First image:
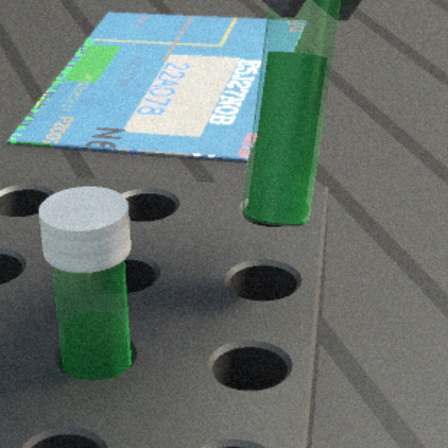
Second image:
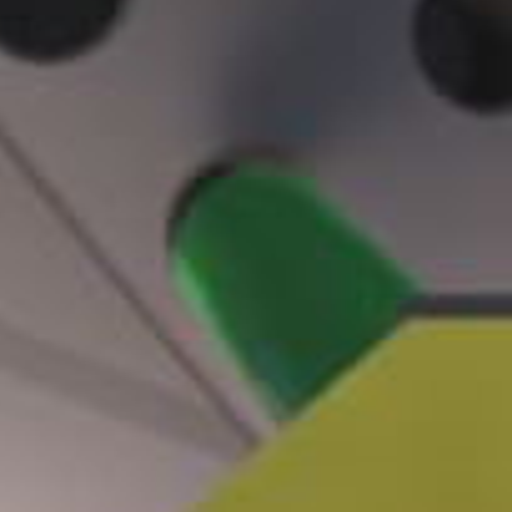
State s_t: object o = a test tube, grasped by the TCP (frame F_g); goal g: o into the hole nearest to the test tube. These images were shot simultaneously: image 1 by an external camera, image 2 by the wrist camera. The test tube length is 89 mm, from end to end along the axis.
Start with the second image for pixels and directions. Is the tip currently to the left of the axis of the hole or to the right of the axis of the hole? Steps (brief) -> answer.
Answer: Tip at (252, 243), hole at (251, 232)
Gap along the axis ≈ 23.0 mm
Pushed straight in, it lands at (223, 239)
Its miss has a component of 28.3 px to the left
Scale that way ≈ 7.18 px/mm
Offset = 28.3 / 7.18 = 3.9 mm
Answer: left
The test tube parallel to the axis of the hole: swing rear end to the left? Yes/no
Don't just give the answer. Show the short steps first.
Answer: Tip at (252, 243)
30 mm back along its center line: (339, 345)
If it were straight, that would be at (303, 250)
The difference has a component of 38.3 px to the right
At about 9.57 px/mm, that's 38.3 / 9.57 = 4.0 mm
Its rear end leans asin(4.0 / 30) = 8° that way, so its tip points to the left
Answer: yes
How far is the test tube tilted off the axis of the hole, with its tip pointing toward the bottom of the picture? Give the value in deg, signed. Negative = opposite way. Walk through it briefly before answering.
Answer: Tip at (252, 243)
30 mm back along its center line: (339, 345)
If it were straight, that would be at (303, 250)
The difference has a component of 98.1 px toward the bottom of the picture
At about 9.96 px/mm, that's 98.1 / 9.96 = 9.8 mm
Its rear end leans asin(9.8 / 30) = 19° that way, so its tip points toward the top of the picture
Answer: -19
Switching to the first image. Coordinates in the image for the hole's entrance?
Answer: (262, 279)
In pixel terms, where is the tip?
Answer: (274, 219)
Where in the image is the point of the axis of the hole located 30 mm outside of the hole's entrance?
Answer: (263, 195)
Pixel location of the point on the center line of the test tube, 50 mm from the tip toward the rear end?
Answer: (298, 50)
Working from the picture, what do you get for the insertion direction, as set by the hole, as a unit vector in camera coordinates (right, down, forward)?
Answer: [0.07, 0.83, 0.56]
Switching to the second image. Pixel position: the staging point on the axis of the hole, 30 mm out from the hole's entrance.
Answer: (295, 237)
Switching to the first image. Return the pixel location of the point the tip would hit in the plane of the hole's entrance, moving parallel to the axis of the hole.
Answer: (273, 283)
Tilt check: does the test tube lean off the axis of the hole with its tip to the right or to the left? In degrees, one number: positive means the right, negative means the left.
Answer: -7
